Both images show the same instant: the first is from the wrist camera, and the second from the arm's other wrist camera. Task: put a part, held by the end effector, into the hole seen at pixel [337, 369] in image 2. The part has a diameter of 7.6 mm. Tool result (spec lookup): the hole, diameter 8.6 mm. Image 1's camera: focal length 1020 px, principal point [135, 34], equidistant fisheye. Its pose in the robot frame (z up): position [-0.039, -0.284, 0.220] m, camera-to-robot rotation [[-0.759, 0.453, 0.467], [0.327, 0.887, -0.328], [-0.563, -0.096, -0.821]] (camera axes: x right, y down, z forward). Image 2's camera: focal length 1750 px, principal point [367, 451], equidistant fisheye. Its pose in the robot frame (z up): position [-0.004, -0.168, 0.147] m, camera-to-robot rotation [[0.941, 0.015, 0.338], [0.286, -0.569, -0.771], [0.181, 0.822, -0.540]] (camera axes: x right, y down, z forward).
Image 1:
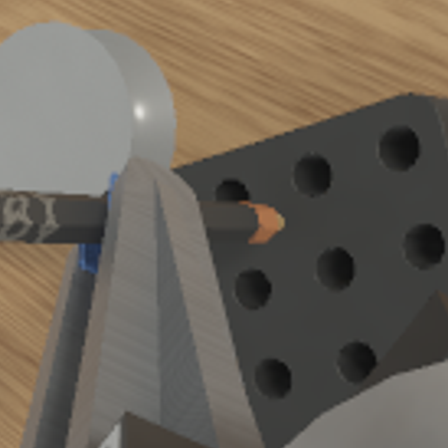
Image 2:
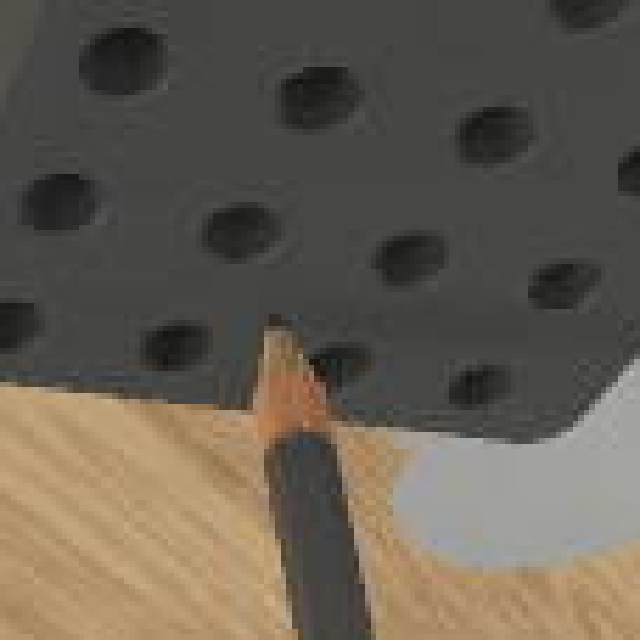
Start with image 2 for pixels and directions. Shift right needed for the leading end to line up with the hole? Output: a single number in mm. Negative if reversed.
5.7
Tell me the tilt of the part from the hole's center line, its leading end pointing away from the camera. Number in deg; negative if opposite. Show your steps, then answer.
If it were straight, the part would be seen about 52° from end-on
It's seen about 58° from end-on
Its tail end leans 58 - 52 = 6° away from the camera, so its leading end points toward the camera
Answer: -6
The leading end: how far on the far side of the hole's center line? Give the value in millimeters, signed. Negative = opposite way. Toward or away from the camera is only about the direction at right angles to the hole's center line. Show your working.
Image 2: leading end at [273, 315], hole at [337, 369]
Image 1: leading end at [285, 223], hole at [230, 199]
Let g be the gap along the axis, d the offset away from image 2's camera, and s the offset to the right in image 2
s ≈ -5.7 mm
In image 2 it looks -7.1 mm out along the axis: 0.81 g + 0.58 d + 0.01 s = -7.1
In image 1 it looks 5.8 mm across the axis (down is positive): -0.76 d + 0.65 s = 5.8
Solving: g = 0.3 mm, d = -12.5 mm
Answer: -12.5
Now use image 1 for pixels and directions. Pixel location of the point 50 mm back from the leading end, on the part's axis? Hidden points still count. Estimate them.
[135, 220]
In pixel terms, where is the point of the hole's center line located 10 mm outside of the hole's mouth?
[206, 201]
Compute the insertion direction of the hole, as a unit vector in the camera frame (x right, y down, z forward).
[0.56, 0.10, 0.82]
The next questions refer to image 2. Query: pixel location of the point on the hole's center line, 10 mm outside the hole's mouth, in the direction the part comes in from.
[353, 442]
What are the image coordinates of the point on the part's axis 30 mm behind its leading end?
[321, 567]
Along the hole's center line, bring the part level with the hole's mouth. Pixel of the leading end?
[273, 314]
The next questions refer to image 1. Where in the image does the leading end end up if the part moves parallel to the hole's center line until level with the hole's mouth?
[286, 222]
